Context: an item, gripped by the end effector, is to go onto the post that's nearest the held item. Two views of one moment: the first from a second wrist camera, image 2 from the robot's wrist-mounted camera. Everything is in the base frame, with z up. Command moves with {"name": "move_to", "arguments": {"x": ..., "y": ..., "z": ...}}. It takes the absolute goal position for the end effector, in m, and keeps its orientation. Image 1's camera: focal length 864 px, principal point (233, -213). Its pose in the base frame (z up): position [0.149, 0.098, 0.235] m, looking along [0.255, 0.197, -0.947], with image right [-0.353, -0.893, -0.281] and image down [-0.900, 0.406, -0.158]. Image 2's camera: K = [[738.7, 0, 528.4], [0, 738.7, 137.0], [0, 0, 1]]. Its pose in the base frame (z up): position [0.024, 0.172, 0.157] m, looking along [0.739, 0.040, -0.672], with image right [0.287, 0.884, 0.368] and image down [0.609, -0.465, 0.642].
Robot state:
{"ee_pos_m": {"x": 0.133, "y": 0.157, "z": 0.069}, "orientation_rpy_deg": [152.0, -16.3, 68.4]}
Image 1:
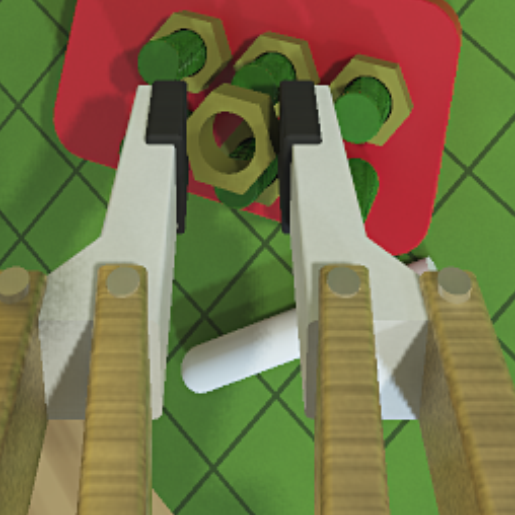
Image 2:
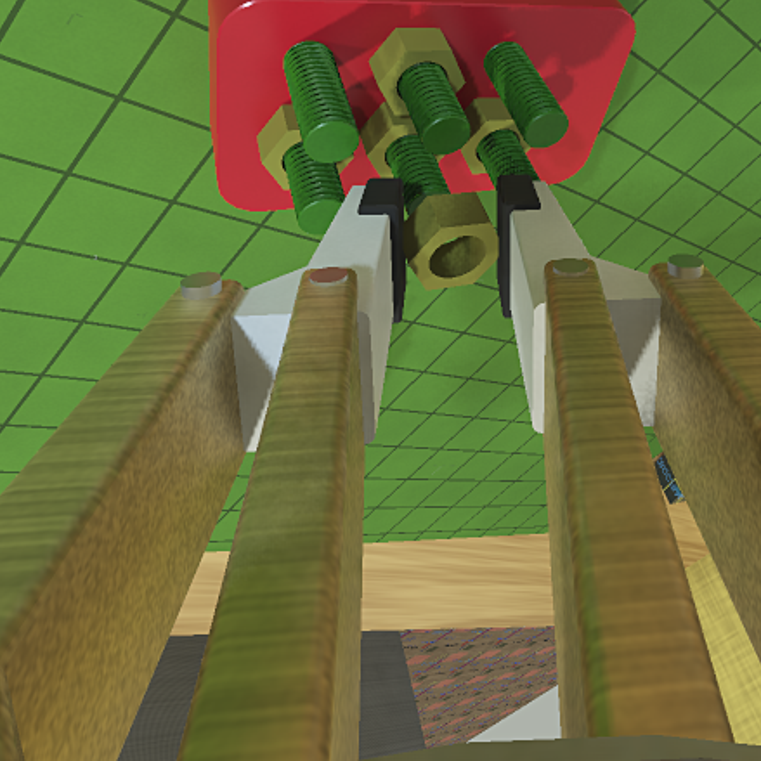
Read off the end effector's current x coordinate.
0.133 m
